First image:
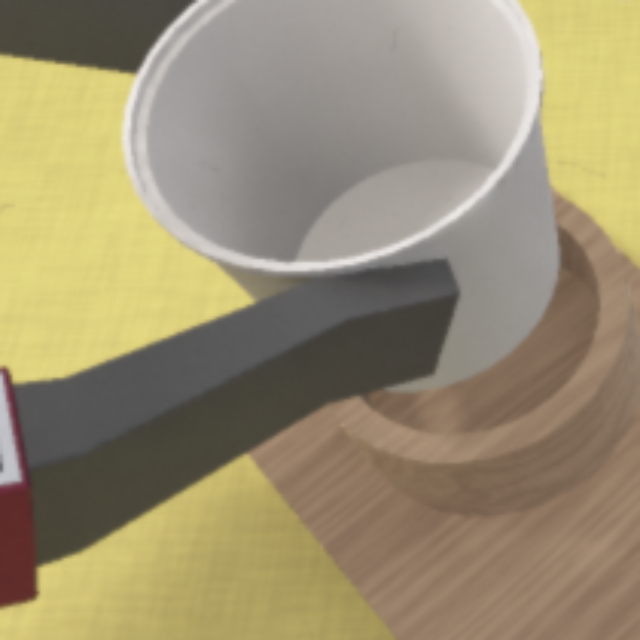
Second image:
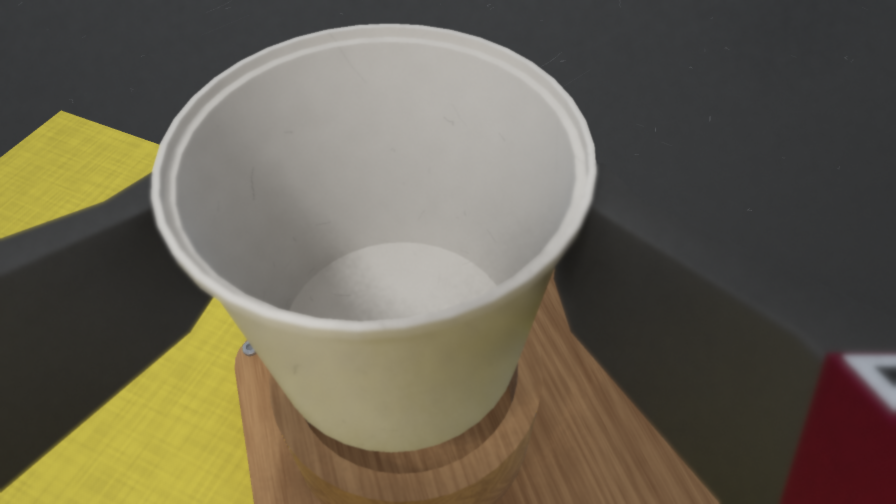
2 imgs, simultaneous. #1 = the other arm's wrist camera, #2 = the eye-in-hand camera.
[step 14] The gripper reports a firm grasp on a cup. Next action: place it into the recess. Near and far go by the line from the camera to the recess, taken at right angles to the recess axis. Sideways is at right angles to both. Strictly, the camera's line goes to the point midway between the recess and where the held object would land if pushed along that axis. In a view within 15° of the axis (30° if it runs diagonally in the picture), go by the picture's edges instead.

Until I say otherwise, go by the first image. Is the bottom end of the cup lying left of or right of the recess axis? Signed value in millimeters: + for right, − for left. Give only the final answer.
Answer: -4
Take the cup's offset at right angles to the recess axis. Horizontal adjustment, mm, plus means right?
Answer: 4 mm
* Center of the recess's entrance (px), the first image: (468, 312)
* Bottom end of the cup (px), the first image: (424, 268)
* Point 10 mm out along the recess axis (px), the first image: (456, 288)
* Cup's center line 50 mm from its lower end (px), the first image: (341, 105)
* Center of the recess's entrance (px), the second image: (406, 362)
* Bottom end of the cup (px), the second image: (398, 334)
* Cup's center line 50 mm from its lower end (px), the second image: (378, 160)
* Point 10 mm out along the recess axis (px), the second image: (404, 340)
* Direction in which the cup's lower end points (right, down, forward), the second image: [0.00, 0.63, 0.78]
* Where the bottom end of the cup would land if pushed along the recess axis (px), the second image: (403, 377)
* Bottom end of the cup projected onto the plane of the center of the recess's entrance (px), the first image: (449, 317)
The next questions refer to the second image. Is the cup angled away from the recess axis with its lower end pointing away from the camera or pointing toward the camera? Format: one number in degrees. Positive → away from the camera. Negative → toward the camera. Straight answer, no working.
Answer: 0
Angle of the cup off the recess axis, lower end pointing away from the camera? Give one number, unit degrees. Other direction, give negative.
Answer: 0
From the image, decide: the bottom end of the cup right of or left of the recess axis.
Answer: Left
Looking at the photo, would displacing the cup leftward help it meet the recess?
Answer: No
